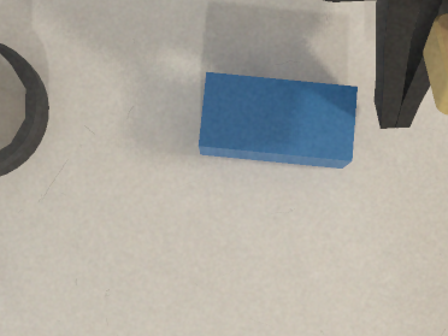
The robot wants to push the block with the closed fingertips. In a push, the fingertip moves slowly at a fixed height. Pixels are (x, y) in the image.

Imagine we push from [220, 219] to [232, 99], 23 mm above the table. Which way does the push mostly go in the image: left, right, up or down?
up

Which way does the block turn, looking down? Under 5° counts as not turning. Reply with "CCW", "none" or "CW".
CW
